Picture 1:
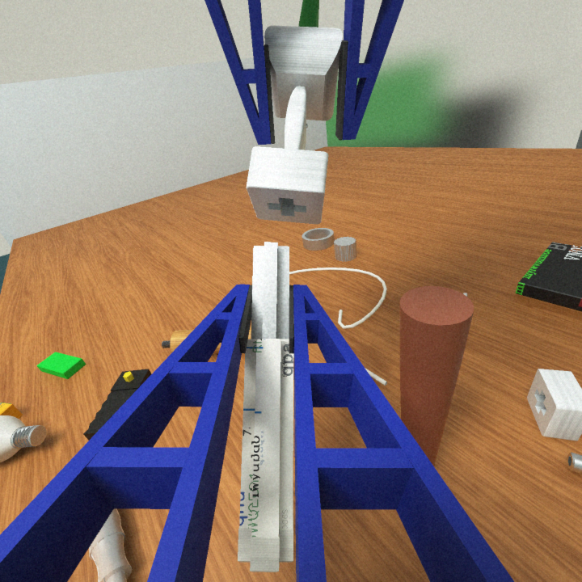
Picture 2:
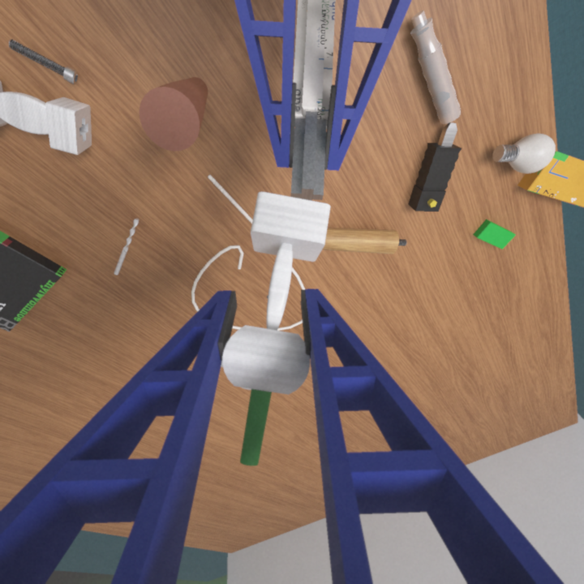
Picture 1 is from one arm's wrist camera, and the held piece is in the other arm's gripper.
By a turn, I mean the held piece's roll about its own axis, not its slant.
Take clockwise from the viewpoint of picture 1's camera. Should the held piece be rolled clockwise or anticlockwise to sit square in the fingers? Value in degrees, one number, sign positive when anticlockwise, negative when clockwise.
-3
